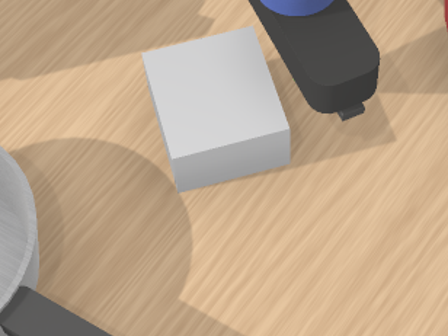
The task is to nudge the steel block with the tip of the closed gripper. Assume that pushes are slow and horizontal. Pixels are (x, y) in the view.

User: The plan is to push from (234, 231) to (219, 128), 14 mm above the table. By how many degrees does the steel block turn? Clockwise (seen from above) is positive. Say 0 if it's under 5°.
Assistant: 0
